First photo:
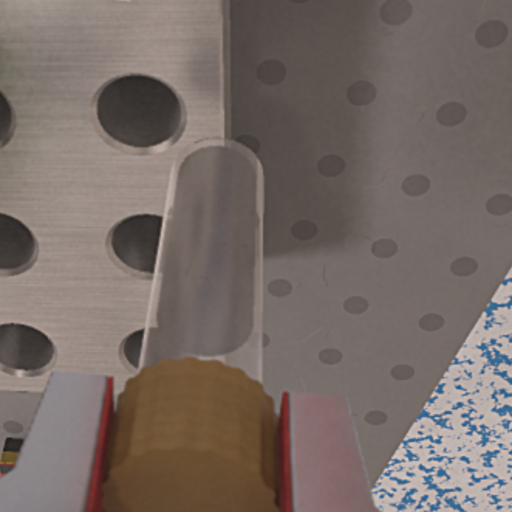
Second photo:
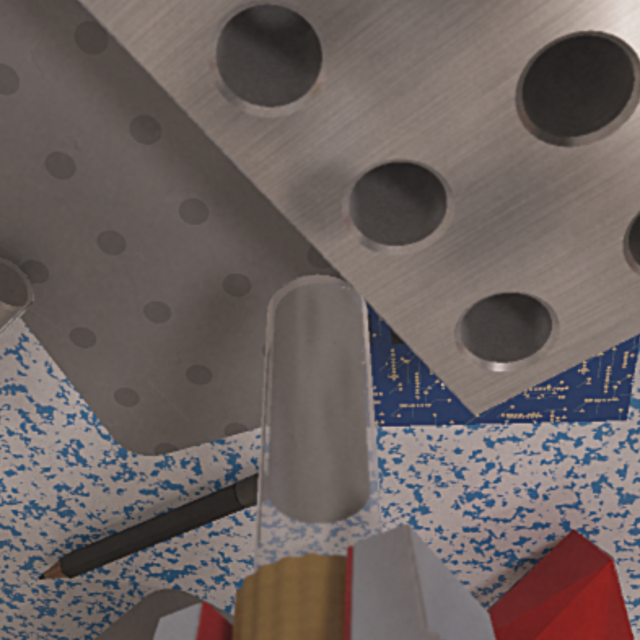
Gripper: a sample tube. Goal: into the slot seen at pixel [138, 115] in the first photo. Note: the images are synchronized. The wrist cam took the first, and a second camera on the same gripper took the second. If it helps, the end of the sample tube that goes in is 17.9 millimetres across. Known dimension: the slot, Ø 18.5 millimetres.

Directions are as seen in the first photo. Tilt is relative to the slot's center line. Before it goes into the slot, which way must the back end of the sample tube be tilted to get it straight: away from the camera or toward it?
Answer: The back end must be tilted 3° away from the camera.
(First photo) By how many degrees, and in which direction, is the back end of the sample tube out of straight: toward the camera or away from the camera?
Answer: 3°, toward the camera
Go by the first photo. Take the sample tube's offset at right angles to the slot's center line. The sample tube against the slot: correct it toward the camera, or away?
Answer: away
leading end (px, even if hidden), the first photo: (217,174)
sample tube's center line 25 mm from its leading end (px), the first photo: (210,254)
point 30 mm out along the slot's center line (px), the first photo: (121,203)
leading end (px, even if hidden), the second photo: (317,310)
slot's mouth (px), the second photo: (397,208)
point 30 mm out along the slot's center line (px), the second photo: (402,304)
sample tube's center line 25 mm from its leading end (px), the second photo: (317,410)
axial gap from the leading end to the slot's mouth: 19 mm
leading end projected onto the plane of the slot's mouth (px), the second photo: (321,252)
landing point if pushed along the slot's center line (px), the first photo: (220,120)
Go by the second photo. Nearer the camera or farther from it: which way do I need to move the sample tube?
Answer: Nearer the camera.
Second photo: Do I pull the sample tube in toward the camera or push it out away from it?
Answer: Pull it in toward the camera, 10 mm.
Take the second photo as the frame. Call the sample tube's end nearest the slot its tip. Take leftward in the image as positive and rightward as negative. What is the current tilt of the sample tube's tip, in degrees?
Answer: 3°
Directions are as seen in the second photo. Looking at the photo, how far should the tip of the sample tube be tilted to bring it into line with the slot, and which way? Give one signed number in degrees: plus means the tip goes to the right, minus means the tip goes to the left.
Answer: 3°
